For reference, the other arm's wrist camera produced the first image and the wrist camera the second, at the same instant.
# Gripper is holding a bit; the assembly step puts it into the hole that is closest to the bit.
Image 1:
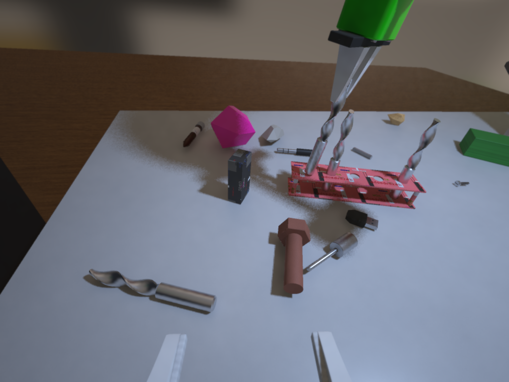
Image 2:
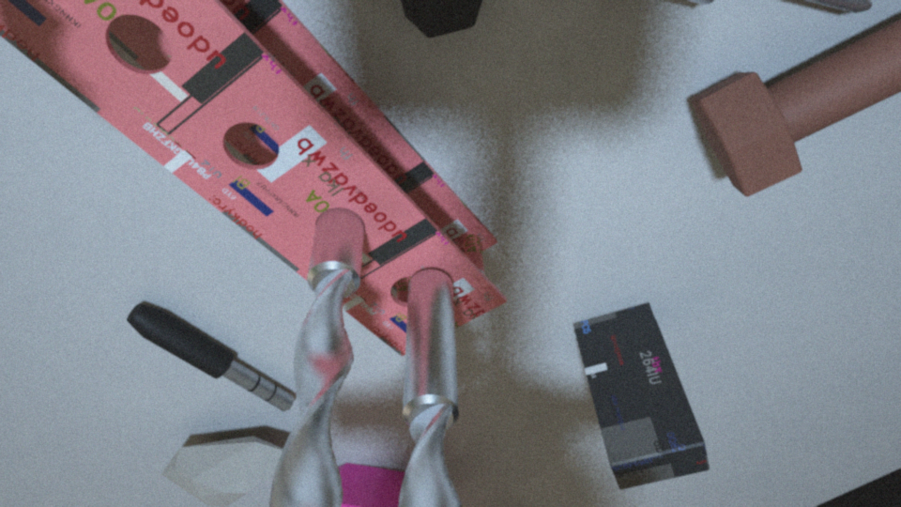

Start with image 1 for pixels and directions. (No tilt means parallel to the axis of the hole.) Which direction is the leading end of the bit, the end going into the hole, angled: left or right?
left
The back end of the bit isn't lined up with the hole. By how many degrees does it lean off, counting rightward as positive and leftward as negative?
+7°
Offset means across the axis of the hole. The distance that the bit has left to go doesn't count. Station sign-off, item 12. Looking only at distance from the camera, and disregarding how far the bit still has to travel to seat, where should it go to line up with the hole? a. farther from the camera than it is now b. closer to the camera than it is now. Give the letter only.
a
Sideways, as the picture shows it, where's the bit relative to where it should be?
Too far right
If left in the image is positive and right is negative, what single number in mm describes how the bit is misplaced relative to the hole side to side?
-2 mm
